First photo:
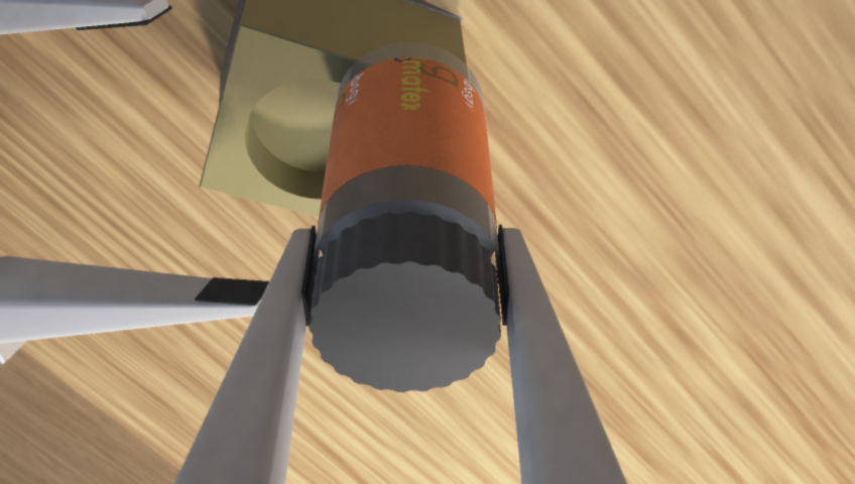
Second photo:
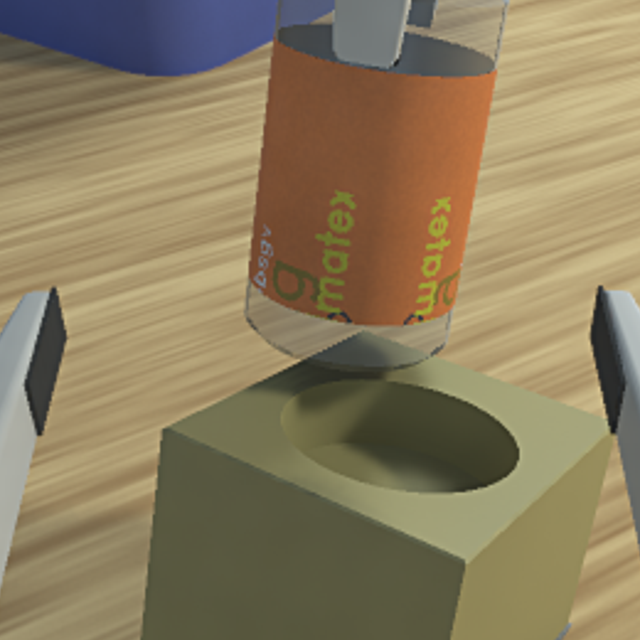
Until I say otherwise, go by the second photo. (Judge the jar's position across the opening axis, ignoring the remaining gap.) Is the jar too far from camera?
Yes
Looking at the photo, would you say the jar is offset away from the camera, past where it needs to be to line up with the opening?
Yes
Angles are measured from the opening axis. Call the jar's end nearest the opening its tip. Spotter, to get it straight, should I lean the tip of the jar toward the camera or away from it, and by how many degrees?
Toward the camera, 2°
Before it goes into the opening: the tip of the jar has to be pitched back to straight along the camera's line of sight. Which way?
Toward the lens
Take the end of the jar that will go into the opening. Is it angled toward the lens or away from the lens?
Away from the lens
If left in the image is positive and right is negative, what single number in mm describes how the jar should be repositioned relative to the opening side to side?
-10.9 mm
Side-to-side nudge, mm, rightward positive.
10.9 mm
